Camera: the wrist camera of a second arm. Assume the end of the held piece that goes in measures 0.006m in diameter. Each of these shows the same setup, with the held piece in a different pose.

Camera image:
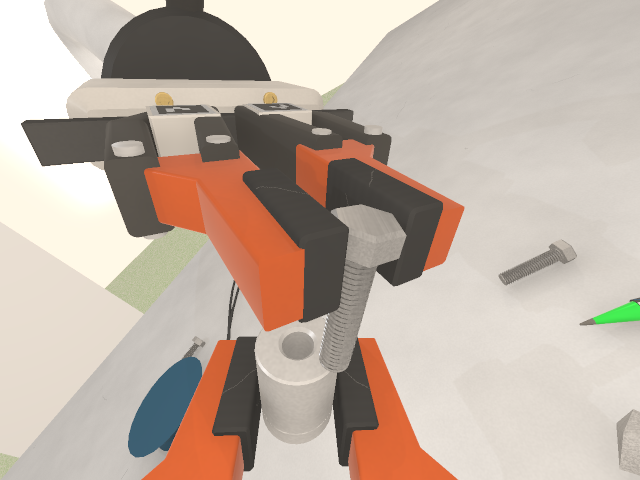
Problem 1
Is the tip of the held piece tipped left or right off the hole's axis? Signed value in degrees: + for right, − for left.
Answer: -4
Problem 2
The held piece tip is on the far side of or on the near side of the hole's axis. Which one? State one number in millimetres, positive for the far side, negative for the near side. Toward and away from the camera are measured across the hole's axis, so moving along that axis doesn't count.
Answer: -3.3
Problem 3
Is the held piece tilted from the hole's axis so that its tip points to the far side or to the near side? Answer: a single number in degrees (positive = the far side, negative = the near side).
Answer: -3
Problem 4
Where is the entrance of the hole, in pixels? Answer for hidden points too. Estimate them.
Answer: [298, 342]

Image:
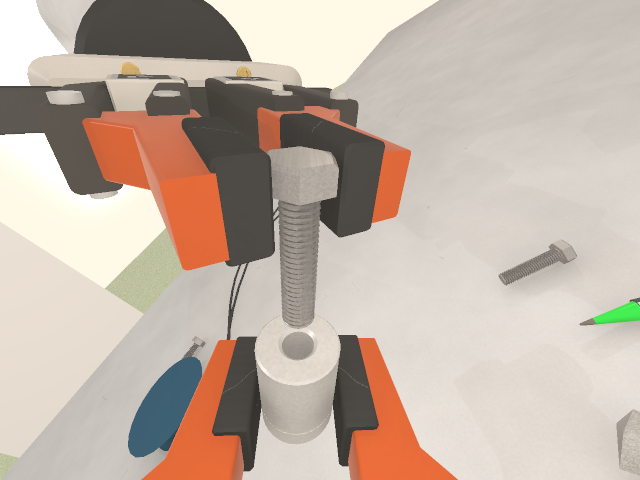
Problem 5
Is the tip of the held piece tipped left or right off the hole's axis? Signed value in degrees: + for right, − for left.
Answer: 0
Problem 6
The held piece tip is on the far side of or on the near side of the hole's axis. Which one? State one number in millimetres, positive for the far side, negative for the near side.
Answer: 0.0
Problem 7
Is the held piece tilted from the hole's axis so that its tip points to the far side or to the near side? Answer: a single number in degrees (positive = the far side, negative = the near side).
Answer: 0
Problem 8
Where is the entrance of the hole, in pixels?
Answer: [298, 342]

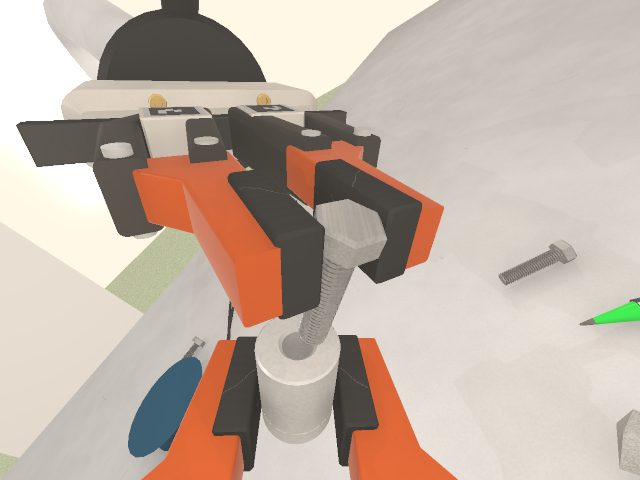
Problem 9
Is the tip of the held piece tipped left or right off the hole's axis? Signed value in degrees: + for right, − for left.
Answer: -8
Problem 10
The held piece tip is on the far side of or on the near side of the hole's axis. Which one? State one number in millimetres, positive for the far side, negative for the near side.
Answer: 1.9
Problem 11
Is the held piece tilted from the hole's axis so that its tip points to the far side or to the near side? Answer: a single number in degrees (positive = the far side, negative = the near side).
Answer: 8
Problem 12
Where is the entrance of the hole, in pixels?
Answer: [298, 342]

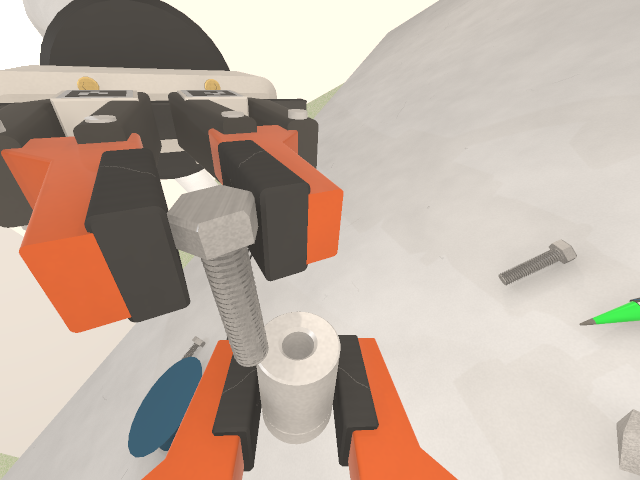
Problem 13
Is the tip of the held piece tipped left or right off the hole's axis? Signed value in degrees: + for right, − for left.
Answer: 4
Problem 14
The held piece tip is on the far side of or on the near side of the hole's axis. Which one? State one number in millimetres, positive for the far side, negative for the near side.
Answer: -3.4
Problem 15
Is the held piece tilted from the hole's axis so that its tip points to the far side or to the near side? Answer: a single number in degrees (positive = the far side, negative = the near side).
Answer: 1
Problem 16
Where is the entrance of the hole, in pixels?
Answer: [298, 342]

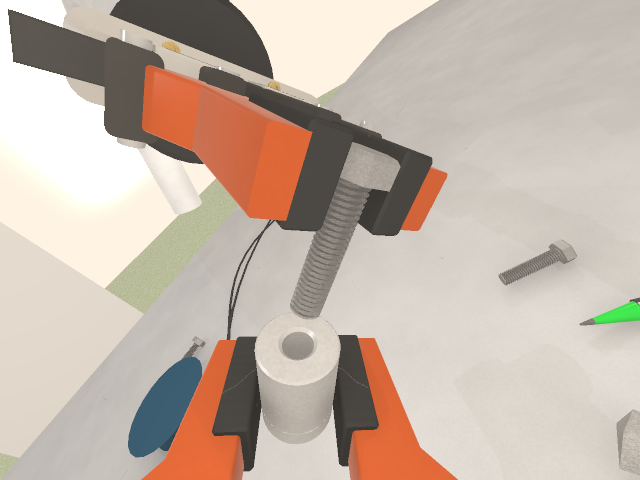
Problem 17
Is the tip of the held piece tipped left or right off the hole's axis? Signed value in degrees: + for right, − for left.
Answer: -16
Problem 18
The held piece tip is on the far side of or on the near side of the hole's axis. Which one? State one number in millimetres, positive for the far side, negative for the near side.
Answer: 0.5
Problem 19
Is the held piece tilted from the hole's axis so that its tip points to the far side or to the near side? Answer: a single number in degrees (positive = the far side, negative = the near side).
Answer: -8
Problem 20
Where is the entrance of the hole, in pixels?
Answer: [298, 342]

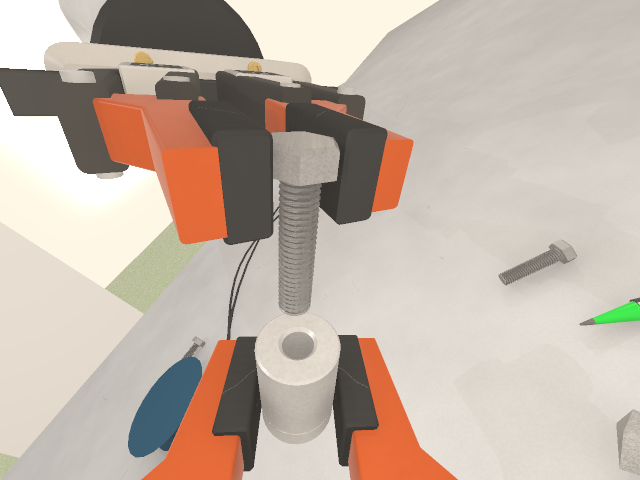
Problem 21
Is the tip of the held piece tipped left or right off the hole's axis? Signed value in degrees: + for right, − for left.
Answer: -2
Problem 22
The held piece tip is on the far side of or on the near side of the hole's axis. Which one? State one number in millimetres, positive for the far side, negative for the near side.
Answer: 1.3
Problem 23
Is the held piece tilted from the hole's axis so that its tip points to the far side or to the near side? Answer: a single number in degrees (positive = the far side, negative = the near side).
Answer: -1
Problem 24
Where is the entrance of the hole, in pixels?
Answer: [298, 342]

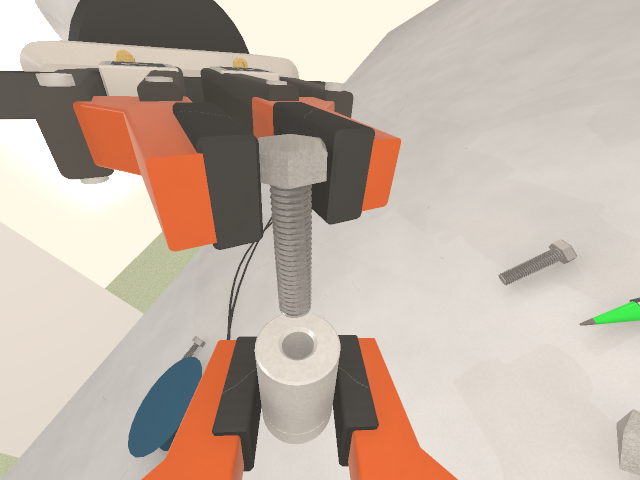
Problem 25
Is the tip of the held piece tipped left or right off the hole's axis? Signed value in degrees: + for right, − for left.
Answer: 2
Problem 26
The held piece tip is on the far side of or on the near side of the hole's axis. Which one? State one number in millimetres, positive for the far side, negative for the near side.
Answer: 1.2
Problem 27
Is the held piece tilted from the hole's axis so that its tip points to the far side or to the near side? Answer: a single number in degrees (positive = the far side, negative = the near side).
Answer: -1
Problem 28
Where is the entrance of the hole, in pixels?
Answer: [298, 342]

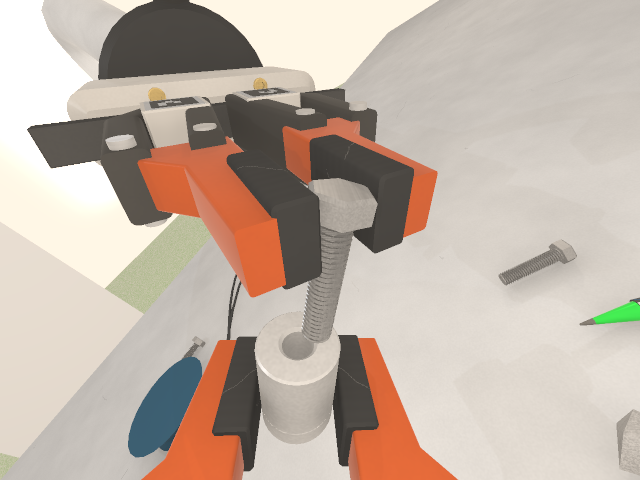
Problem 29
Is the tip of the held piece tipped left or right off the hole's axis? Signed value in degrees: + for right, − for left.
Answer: -5
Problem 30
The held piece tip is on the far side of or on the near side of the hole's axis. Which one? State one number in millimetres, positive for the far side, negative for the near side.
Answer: 0.6
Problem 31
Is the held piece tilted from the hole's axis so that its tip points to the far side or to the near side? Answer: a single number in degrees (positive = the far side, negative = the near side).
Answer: -3
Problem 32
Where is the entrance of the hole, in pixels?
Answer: [298, 342]
